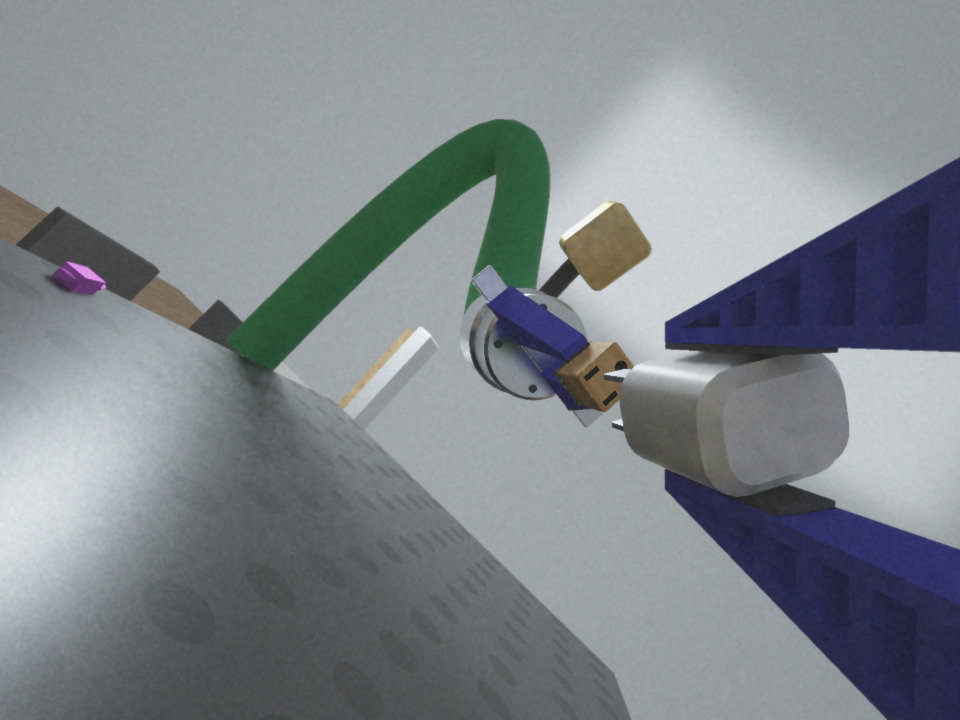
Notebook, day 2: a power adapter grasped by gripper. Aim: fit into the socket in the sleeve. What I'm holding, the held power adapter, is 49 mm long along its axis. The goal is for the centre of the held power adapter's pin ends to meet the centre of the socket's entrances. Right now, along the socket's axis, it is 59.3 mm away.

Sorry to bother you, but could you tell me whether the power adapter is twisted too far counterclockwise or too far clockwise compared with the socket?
Clockwise
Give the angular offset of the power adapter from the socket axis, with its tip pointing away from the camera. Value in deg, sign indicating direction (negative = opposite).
2
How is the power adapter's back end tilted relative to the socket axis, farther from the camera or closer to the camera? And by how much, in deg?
closer, 2 degrees
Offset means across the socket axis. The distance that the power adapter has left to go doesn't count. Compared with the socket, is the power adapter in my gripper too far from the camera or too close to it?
It's too close to the camera.
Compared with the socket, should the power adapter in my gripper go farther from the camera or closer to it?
It should go farther from the camera.
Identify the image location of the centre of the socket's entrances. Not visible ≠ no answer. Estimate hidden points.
(610, 377)
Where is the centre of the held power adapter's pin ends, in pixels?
(635, 393)
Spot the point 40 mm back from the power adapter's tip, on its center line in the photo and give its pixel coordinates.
(749, 417)
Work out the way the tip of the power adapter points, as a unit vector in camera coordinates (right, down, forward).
[-0.23, -0.04, 0.97]
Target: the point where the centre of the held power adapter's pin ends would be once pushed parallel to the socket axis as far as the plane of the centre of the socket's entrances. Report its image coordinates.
(547, 375)
